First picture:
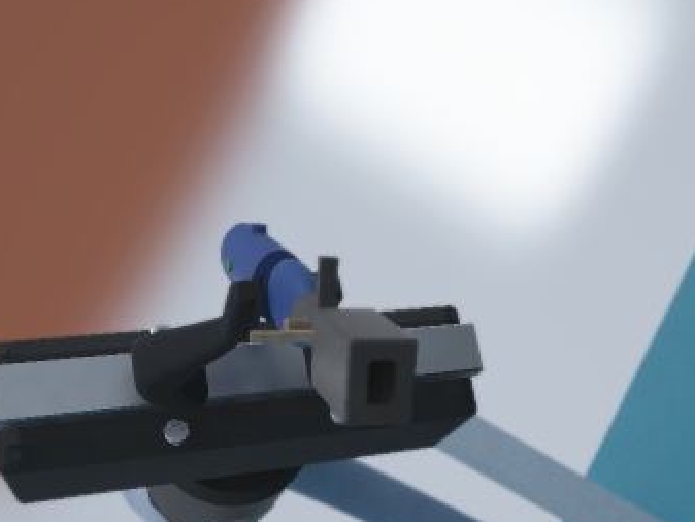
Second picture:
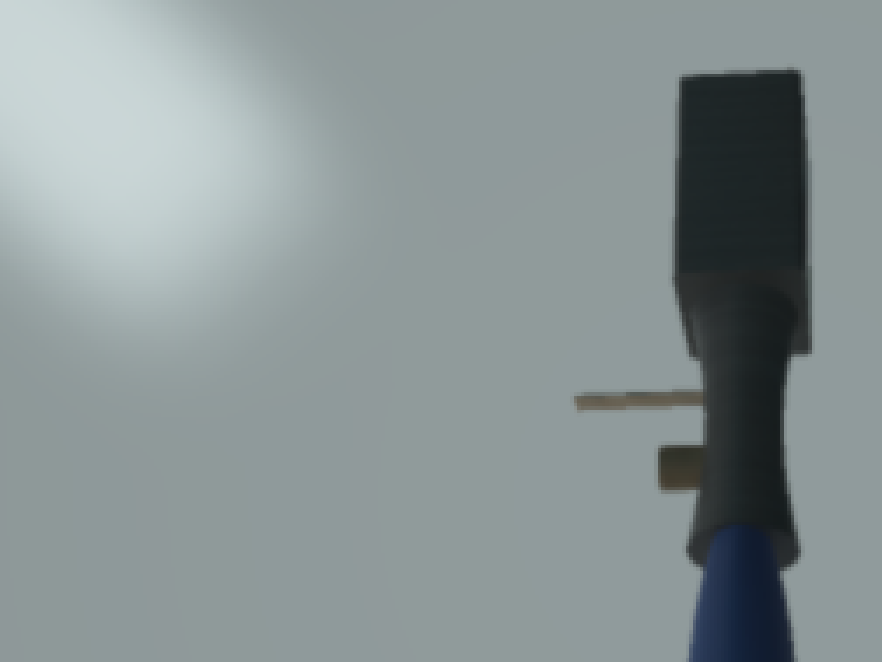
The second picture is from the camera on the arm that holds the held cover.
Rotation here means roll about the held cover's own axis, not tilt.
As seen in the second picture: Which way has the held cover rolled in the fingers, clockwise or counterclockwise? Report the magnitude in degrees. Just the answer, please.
Counterclockwise, 5.1°
